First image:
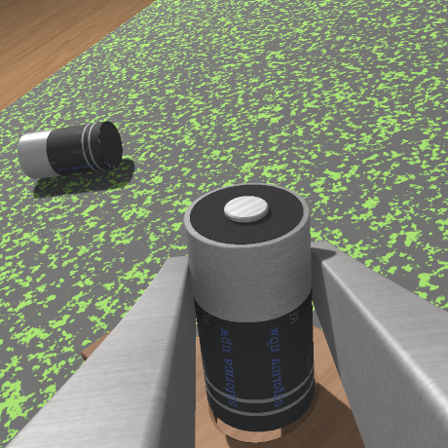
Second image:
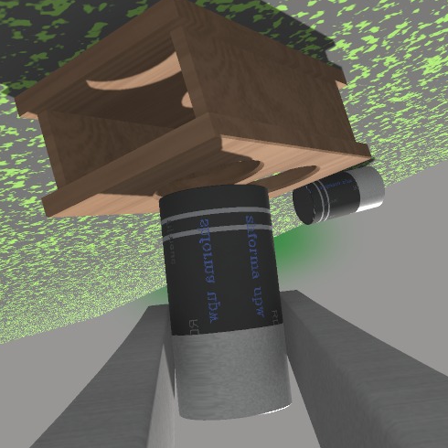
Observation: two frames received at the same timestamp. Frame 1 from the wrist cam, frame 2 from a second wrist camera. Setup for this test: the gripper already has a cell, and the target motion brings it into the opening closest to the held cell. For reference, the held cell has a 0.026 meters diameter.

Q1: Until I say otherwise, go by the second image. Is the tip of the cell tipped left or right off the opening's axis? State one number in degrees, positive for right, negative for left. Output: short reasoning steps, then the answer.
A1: Tip at [213, 194]
50 mm back along its center line: [236, 408]
If it were straight, that would be at [275, 400]
The difference has a component of 40.5 px left
At about 4.37 px/mm, that's 40.5 / 4.37 = 9.3 mm
Its rear end leans asin(9.3 / 50) = 11° that way, so its tip points right
Answer: 11
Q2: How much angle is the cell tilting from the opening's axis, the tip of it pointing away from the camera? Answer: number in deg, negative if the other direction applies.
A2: 0
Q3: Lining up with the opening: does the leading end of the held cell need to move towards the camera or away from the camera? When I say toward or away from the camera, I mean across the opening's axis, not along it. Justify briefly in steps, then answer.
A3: The second image: tip at [213, 194], opening at [208, 181]
The first image: tip at [260, 389], opening at [263, 394]
Let g be the gap along the axis, d the offset away from the second image's camera, and s the offset to the right in the second image
s ≈ 0.1 mm
In the second image it looks 3.3 mm out along the axis: 0.98 g + 0.2 d = 3.3
In the first image it looks 1.2 mm out along the axis: 0.69 g + 0.73 d + 0.06 s = 1.2
Solving: g = 3.8 mm, d = -1.9 mm
Answer: Away
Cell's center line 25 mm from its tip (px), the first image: [254, 307]
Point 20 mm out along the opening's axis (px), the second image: [232, 260]
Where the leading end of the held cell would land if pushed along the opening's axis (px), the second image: [208, 179]
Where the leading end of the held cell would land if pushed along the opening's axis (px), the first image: [264, 400]
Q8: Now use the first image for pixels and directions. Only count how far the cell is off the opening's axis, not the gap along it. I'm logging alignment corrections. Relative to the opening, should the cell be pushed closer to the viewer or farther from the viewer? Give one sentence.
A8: It should be pushed farther from the viewer.
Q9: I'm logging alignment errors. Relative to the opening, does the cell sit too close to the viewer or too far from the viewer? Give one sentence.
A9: It sits too close to the viewer.
